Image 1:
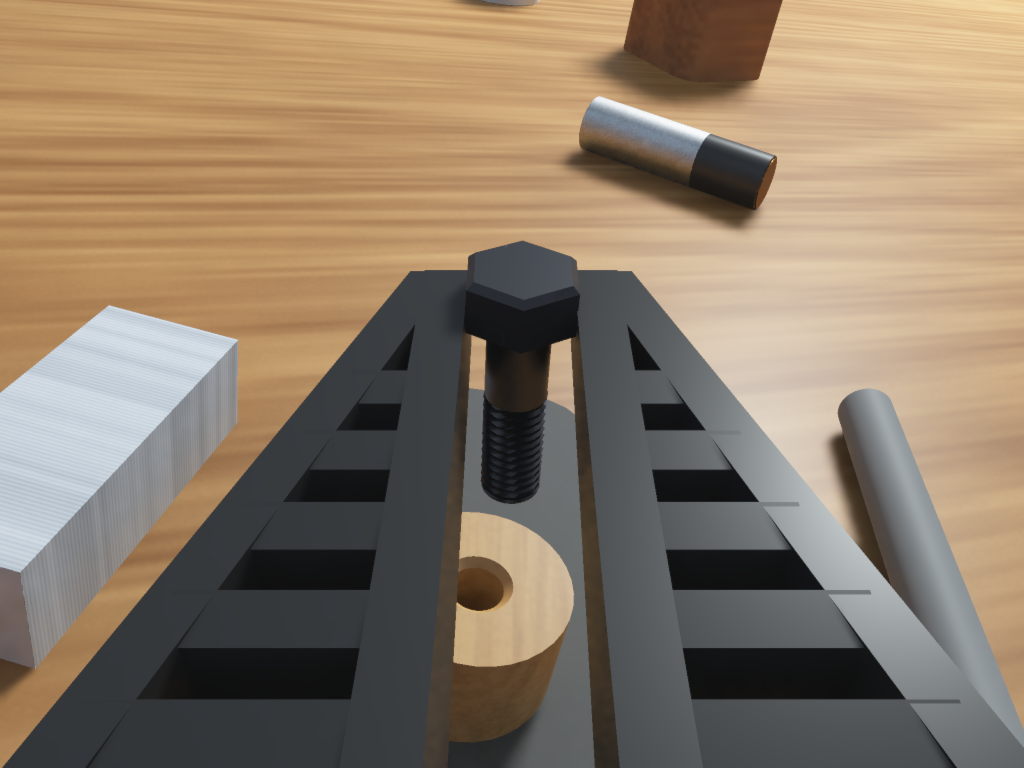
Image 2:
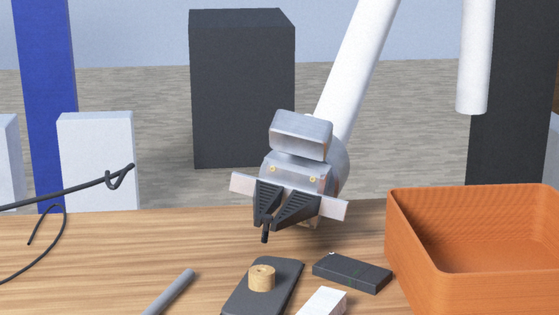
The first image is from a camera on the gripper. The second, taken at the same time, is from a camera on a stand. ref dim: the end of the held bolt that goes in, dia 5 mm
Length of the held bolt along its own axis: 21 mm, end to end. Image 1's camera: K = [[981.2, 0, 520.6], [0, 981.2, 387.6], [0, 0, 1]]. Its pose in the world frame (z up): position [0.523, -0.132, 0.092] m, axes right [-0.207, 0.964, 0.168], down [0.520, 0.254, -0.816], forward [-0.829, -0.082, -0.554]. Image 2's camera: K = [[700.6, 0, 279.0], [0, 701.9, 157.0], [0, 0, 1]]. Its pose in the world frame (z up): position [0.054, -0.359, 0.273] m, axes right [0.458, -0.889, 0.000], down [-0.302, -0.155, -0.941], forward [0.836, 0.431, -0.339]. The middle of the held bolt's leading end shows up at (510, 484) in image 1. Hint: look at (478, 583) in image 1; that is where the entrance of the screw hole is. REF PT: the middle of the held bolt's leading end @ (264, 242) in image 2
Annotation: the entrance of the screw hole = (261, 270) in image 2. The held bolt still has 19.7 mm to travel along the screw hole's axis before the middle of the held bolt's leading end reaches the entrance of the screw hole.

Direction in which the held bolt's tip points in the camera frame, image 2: [-0.13, 0.95, 0.30]
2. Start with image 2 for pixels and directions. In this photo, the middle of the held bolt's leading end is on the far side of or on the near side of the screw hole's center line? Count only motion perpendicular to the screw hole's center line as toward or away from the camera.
Far side
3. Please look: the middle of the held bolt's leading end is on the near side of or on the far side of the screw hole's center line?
Far side
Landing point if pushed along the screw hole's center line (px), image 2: (263, 266)
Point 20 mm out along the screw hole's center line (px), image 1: (510, 435)
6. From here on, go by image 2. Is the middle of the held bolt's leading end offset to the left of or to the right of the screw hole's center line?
Right
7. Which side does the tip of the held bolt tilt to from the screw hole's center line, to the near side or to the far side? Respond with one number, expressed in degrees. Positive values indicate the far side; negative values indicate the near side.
+2.0
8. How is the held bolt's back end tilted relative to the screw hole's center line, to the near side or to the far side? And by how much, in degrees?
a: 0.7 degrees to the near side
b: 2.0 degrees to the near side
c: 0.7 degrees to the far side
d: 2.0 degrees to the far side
b
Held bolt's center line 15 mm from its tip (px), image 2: (266, 223)
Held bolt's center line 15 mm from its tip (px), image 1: (519, 336)
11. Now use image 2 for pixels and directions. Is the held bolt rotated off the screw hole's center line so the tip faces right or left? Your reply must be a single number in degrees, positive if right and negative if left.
-6.5
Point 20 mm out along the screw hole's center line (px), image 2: (262, 244)
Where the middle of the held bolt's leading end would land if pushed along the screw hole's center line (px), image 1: (476, 631)
